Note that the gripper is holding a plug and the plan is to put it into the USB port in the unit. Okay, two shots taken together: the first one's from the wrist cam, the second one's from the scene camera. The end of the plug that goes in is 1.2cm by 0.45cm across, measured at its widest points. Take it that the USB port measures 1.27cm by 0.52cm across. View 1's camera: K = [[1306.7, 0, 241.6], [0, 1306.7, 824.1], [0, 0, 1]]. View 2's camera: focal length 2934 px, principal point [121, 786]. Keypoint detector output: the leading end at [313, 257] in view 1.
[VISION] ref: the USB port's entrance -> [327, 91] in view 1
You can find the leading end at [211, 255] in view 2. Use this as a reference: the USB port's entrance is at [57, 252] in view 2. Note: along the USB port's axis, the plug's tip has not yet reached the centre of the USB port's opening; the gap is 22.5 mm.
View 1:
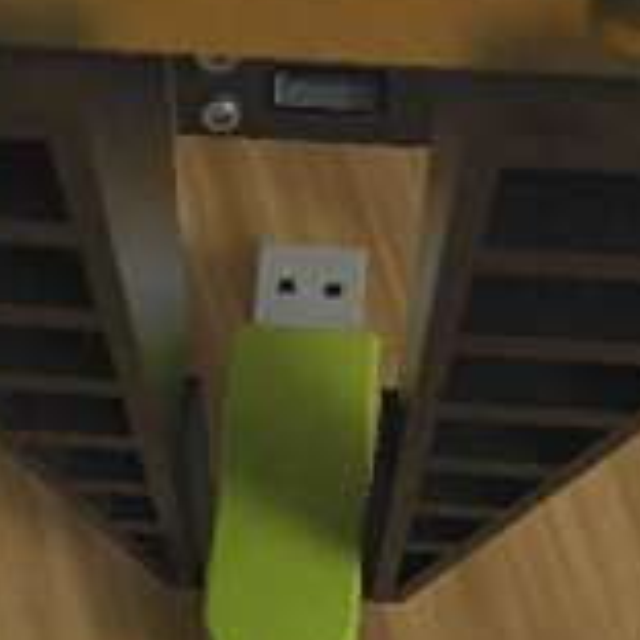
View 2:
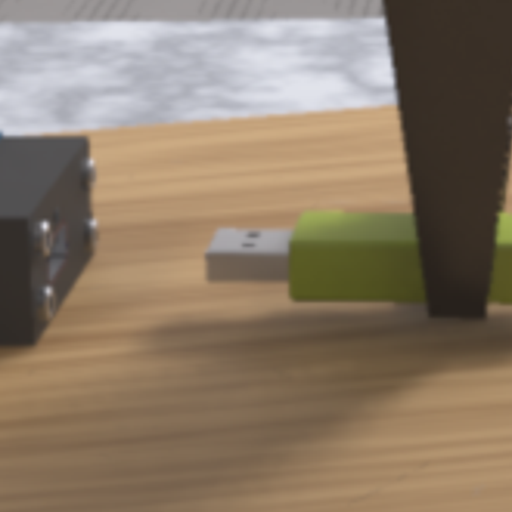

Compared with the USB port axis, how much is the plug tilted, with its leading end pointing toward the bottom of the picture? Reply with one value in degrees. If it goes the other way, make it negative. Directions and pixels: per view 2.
0
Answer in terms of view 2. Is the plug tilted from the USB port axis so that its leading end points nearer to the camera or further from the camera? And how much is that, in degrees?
0°
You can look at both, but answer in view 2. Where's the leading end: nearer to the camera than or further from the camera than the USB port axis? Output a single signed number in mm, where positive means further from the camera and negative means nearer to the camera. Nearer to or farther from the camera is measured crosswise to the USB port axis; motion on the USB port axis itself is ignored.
0.1
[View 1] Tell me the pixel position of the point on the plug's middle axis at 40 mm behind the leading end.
[284, 580]
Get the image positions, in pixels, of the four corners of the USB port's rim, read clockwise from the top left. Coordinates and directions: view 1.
[274, 71], [382, 76], [379, 110], [274, 104]
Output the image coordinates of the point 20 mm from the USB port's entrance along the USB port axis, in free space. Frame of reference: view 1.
[314, 237]
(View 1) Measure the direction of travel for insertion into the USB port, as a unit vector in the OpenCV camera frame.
[0.09, -0.97, 0.23]
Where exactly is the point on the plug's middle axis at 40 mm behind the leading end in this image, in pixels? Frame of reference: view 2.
[493, 258]
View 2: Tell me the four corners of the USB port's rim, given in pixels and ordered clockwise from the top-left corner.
[64, 222], [66, 257], [49, 282], [47, 247]
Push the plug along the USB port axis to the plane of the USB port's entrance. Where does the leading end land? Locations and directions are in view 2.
[57, 253]
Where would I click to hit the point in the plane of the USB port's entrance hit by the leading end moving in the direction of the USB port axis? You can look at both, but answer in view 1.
[328, 92]
